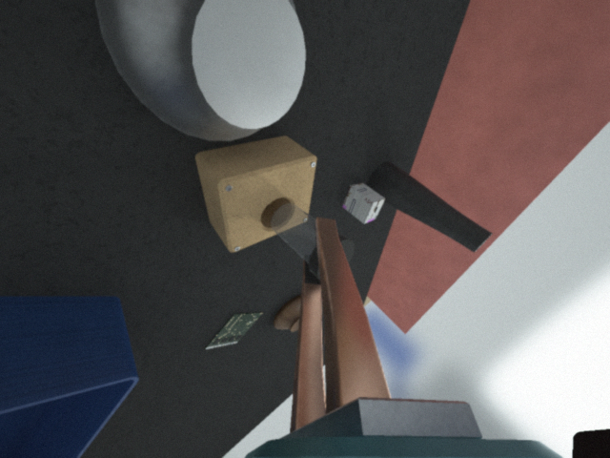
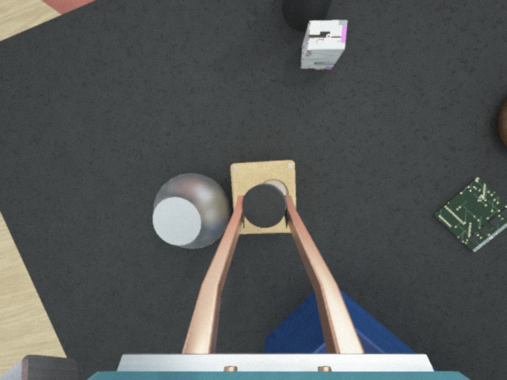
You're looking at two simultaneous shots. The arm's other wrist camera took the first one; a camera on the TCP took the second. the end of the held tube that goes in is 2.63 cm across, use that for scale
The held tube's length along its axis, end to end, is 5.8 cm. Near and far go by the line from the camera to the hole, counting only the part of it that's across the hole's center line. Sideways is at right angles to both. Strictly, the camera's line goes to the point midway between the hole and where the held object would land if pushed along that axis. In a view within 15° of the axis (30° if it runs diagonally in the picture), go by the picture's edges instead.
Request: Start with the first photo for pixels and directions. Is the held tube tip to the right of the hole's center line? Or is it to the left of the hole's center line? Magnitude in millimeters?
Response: right, 2.1 mm
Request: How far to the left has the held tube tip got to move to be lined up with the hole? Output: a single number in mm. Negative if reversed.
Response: 2.1
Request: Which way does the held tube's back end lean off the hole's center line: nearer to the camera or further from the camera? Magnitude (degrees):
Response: nearer, 6.5°
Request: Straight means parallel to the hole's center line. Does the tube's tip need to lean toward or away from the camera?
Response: It needs to lean toward the camera.
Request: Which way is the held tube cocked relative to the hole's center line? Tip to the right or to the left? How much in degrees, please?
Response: left, 4.5°
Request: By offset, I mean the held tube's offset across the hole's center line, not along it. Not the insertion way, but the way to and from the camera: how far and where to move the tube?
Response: 1.6 mm closer to the camera
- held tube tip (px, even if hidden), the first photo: (284, 218)
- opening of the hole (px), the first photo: (278, 214)
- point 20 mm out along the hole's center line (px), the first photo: (292, 230)
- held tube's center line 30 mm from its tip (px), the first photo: (308, 238)
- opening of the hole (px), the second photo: (273, 194)
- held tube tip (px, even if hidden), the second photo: (273, 193)
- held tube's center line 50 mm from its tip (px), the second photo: (265, 204)
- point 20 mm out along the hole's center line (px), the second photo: (273, 198)
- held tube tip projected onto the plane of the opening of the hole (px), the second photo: (273, 192)
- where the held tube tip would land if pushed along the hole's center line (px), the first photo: (280, 213)
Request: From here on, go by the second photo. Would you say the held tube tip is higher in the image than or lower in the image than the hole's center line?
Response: higher
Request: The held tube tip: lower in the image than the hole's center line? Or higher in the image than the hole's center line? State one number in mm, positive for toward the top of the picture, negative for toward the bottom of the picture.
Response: 2.7
